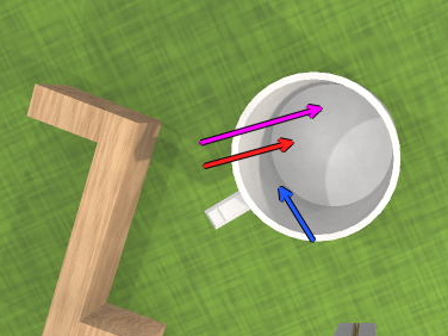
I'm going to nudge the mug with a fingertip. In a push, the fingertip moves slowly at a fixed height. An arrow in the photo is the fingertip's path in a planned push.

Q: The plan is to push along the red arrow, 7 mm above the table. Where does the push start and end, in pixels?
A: From [205, 165] to [290, 142]

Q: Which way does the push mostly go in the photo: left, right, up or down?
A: right

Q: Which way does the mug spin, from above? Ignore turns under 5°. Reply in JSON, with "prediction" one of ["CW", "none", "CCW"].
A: {"prediction": "CW"}
